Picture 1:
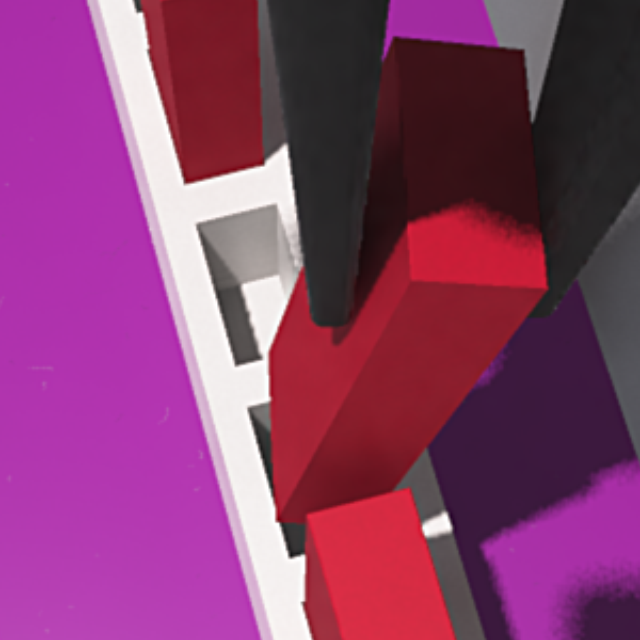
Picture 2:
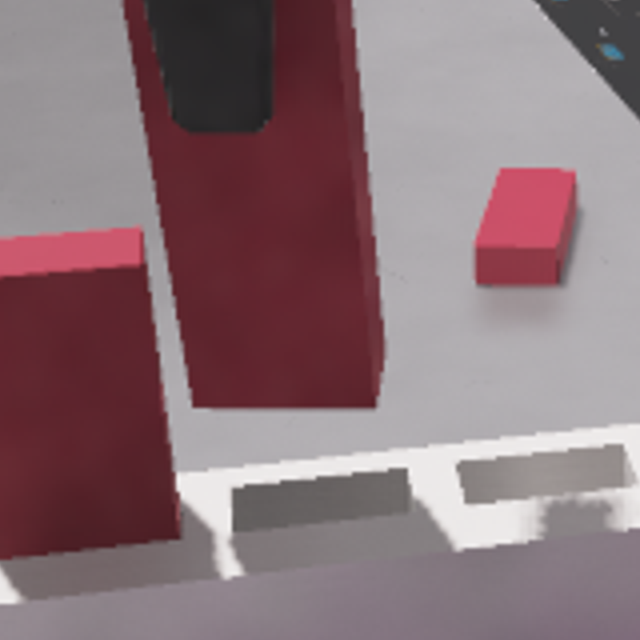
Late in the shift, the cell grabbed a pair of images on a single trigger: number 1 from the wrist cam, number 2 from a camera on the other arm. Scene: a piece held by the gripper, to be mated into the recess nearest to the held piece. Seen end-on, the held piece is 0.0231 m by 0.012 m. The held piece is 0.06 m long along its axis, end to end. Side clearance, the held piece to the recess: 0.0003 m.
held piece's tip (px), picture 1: (316,439)
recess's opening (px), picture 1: (310,471)
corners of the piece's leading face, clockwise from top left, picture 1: (266,354), (356,358), (367,525), (275,523)
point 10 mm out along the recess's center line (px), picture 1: (311,444)
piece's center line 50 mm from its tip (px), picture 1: (435,223)
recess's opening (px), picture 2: (322,499)
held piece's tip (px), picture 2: (291,381)
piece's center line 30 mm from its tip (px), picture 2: (265,184)
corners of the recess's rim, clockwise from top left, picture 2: (229,486), (406,466), (417,512), (233,533)
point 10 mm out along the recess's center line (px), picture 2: (316,432)
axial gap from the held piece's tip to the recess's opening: 18 mm
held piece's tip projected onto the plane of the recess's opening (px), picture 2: (303,501)
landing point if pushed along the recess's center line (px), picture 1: (314,487)
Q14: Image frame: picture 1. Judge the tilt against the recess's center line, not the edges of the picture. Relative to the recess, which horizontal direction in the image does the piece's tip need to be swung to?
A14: Right
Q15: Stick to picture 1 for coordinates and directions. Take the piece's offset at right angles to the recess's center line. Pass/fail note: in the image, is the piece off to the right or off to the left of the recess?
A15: Off to the right
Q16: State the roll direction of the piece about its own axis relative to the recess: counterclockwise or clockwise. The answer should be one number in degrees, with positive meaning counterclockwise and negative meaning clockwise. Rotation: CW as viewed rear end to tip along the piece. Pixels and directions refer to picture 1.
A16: -12
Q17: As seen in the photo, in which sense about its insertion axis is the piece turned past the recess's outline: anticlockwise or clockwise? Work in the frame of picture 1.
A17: clockwise
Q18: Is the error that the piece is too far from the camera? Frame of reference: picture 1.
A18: No
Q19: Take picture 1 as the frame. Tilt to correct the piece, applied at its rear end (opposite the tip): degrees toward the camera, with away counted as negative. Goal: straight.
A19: 2°
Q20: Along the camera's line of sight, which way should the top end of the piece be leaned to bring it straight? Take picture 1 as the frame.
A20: Toward the camera
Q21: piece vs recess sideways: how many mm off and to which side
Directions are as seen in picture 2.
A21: 2 mm, left
